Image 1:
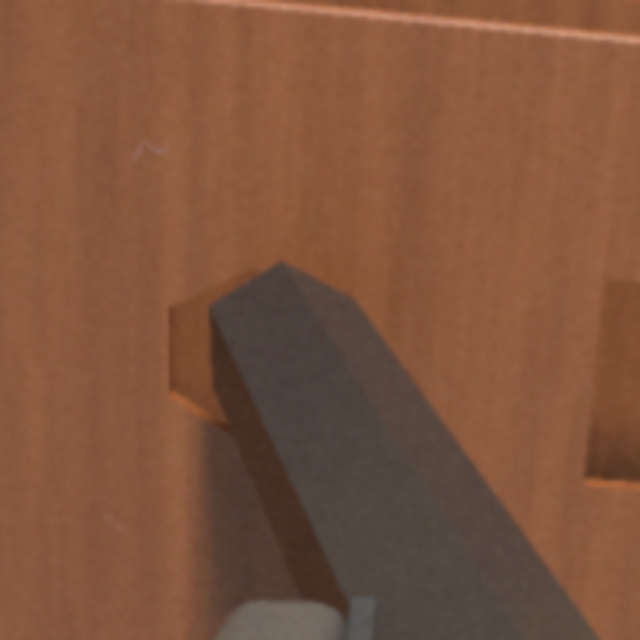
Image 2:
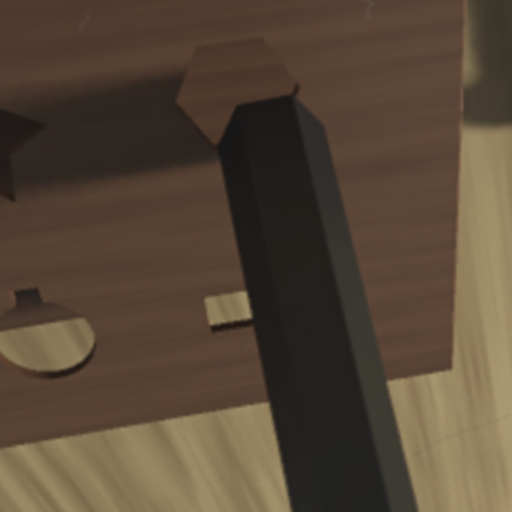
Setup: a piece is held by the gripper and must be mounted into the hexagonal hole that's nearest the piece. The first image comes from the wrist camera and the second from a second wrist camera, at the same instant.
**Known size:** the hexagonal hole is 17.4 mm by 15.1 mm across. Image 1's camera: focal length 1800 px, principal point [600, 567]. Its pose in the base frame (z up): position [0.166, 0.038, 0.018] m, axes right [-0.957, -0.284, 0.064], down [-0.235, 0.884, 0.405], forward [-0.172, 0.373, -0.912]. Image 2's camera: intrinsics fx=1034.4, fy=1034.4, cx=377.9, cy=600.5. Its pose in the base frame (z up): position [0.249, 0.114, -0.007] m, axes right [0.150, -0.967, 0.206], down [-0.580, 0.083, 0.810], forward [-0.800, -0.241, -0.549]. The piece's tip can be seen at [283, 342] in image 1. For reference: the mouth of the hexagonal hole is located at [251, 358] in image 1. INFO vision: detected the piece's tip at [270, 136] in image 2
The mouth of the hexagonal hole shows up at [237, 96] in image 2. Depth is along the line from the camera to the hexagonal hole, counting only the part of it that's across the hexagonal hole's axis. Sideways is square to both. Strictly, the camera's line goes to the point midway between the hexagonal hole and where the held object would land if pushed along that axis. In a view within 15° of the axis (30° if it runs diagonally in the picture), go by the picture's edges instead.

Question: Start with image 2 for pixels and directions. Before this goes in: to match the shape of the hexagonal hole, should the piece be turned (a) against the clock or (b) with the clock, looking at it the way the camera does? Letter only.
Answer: b

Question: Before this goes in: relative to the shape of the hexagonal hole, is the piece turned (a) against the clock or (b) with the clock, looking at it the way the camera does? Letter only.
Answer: a

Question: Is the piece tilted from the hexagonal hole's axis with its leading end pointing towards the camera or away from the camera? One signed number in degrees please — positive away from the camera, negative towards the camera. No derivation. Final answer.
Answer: -15

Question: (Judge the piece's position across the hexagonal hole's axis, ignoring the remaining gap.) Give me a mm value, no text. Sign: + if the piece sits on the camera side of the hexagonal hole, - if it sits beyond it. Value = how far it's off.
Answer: -4

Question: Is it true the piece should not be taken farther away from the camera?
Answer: Yes

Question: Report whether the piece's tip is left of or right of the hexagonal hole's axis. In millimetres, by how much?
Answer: 3 mm right

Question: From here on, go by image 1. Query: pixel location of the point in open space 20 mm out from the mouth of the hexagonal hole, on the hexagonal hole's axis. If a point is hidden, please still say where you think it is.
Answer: [224, 431]

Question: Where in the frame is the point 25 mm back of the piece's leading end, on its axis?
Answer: [337, 438]

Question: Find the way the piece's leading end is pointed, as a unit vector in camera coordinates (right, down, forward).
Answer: [-0.32, -0.41, 0.86]

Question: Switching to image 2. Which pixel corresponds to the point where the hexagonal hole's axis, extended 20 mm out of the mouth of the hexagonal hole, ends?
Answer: [258, 182]

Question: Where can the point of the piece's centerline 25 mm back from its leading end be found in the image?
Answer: [304, 287]

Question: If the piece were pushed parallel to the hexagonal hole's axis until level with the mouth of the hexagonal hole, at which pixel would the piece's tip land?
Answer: [265, 116]

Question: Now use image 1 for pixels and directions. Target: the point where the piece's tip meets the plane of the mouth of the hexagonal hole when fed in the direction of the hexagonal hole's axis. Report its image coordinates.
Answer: [288, 326]

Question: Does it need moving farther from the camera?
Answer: Yes.

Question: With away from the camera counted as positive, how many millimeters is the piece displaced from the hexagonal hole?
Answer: -4 mm
